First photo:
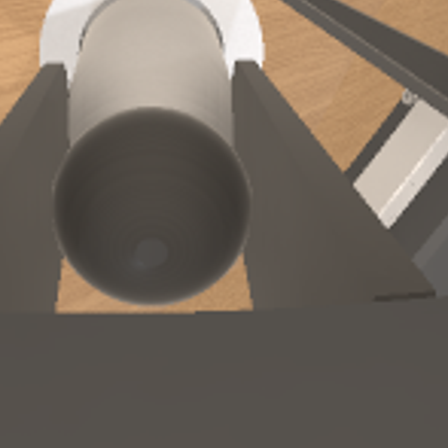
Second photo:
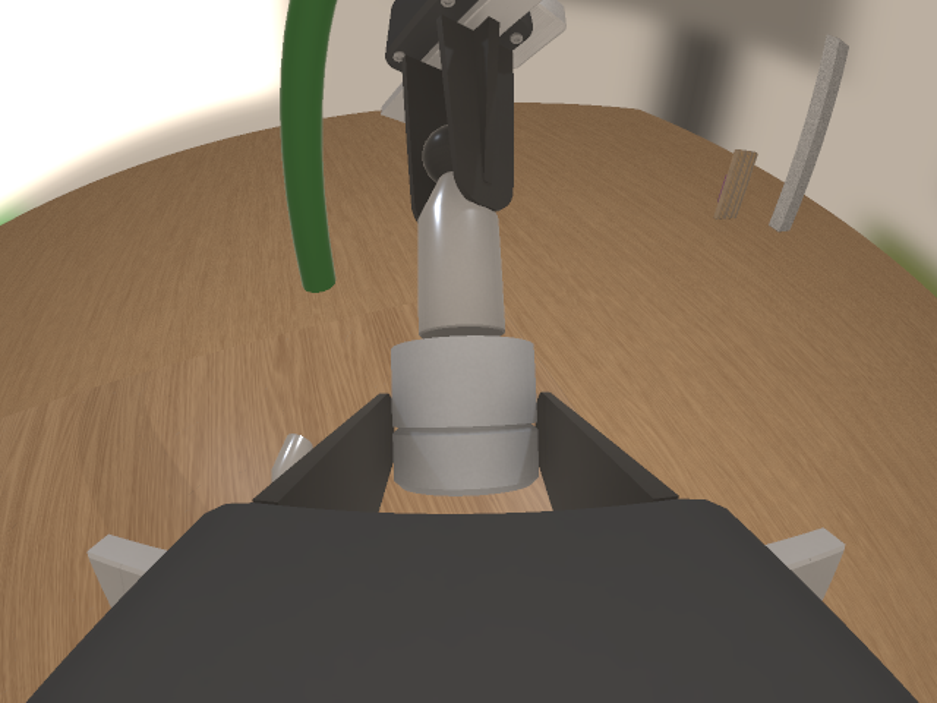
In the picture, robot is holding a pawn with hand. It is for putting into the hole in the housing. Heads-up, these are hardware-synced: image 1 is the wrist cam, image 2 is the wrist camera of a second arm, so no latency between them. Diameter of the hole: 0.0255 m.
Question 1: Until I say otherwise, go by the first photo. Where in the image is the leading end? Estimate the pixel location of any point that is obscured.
[151, 60]
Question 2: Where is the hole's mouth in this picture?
[151, 55]
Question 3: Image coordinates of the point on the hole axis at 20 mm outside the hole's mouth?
[152, 88]
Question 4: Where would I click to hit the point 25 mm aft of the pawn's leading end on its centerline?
[151, 107]
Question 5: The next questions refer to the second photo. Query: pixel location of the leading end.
[462, 335]
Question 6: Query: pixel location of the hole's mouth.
[462, 349]
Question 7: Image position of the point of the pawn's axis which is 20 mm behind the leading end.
[459, 267]
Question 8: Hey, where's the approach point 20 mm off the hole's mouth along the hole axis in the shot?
[460, 279]
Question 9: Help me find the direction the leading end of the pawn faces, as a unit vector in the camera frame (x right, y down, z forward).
[0.04, 0.99, -0.15]
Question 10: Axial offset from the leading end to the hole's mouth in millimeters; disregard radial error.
3.9 mm
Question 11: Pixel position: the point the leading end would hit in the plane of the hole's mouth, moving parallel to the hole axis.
[462, 349]
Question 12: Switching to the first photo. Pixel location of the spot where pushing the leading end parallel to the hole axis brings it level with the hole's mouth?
[151, 54]
